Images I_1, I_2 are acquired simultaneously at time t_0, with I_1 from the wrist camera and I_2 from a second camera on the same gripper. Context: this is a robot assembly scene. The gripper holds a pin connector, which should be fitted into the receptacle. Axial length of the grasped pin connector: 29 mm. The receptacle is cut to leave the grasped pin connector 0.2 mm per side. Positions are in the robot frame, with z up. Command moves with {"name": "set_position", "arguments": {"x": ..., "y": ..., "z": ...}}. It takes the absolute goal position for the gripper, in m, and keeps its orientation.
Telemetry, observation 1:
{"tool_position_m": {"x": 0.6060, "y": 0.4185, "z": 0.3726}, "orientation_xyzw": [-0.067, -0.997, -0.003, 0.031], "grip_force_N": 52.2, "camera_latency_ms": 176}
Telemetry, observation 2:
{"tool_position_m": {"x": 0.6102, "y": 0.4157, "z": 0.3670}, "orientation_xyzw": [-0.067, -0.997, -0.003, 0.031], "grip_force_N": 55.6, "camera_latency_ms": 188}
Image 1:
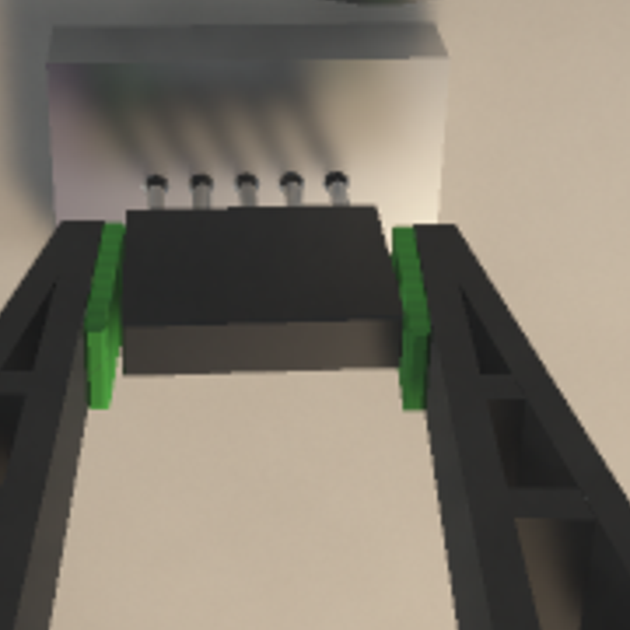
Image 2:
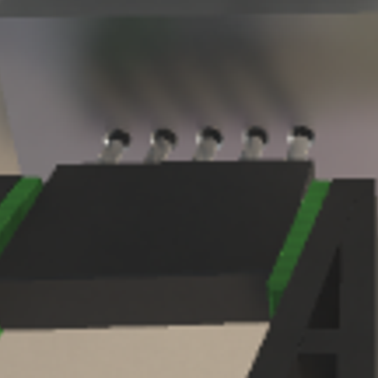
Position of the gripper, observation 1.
{"x": 0.6060, "y": 0.4185, "z": 0.3726}
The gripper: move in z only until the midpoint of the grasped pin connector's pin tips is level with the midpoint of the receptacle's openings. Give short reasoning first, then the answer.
Now at {"x": 0.6102, "y": 0.4157, "z": 0.3670}
Move by {"x": 0.0000, "y": 0.0000, "z": -0.0012}
x: 0.6102 + 0.0000 = 0.6102
y: 0.4157 + 0.0000 = 0.4157
z: 0.3670 - 0.0012 = 0.3658
Answer: {"name": "set_position", "arguments": {"x": 0.6102, "y": 0.4157, "z": 0.3658}}
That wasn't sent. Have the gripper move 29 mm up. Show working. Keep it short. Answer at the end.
Now at {"x": 0.6102, "y": 0.4157, "z": 0.3670}
Move by {"x": 0.0000, "y": 0.0000, "z": 0.0290}
x: 0.6102 + 0.0000 = 0.6102
y: 0.4157 + 0.0000 = 0.4157
z: 0.3670 + 0.0290 = 0.3960
Answer: {"name": "set_position", "arguments": {"x": 0.6102, "y": 0.4157, "z": 0.3960}}
